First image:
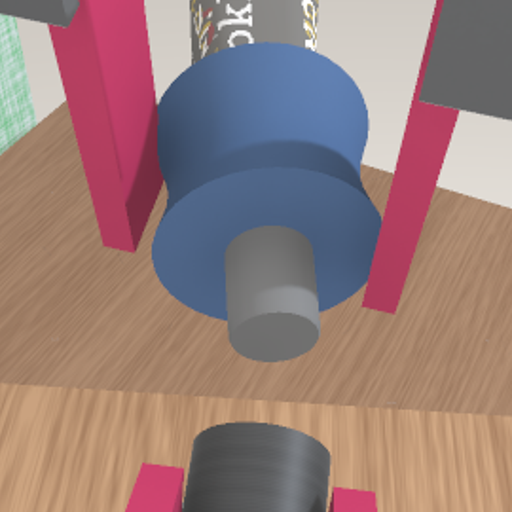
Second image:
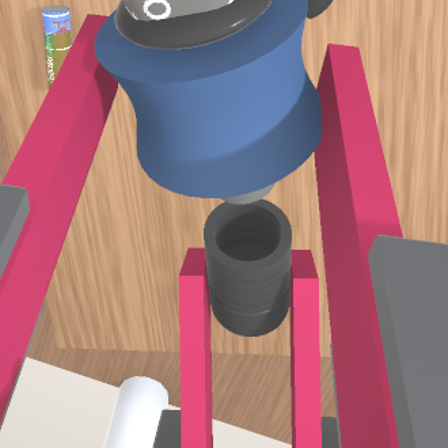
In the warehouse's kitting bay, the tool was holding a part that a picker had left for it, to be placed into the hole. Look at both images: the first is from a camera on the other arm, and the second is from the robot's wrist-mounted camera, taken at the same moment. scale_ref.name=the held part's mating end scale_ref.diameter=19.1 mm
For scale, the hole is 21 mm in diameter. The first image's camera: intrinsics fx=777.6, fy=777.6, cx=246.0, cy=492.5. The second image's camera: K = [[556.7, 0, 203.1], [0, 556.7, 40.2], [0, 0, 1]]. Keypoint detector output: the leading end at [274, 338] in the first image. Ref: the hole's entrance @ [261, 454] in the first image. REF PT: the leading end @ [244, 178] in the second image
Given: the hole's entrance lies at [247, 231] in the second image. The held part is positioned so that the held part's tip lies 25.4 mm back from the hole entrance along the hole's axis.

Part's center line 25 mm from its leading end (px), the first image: [267, 241]
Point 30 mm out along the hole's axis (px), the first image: [277, 325]
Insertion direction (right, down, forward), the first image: [-0.12, 0.92, -0.37]
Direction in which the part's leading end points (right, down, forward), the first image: [0.05, 0.92, -0.38]
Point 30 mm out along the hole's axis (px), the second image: [245, 161]
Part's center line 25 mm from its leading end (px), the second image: [225, 110]
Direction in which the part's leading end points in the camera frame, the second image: [0.23, 0.83, 0.51]
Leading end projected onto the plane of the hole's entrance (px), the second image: [246, 236]
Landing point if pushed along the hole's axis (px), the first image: [260, 449]
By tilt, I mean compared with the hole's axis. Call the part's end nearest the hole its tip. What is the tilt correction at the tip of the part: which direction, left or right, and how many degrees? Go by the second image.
Left, 10°
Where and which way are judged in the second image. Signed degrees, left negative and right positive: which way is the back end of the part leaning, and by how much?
-10°
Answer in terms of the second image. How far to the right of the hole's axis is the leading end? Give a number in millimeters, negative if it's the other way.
-0.3
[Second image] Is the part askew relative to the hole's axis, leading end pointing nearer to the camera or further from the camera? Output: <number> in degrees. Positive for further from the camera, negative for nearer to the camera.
-1
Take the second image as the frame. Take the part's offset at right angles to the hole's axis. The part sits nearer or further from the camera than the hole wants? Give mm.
Nearer, 2.0 mm.
